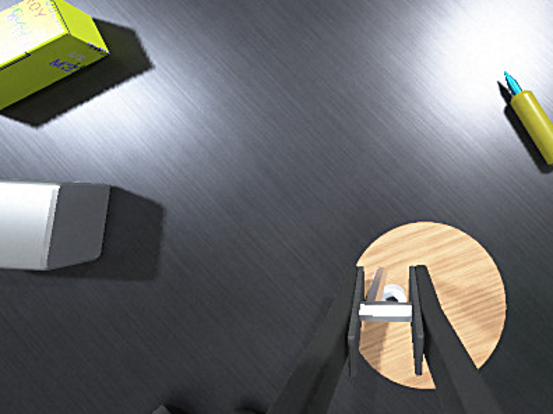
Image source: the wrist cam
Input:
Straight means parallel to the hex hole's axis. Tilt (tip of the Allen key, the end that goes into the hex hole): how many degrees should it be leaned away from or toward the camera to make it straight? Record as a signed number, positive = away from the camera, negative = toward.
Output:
4°
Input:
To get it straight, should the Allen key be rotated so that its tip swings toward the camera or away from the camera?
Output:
Away from the camera
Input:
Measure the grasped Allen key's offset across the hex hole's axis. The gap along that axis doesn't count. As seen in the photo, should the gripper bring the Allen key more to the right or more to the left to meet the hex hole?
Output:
It should bring it more to the right.
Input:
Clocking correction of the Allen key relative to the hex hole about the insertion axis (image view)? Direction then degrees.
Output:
CCW 20 deg
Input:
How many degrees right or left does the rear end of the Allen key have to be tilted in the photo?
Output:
2° right.
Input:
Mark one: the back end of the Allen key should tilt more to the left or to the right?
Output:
right
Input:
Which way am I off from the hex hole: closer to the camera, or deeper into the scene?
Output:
Closer to the camera.
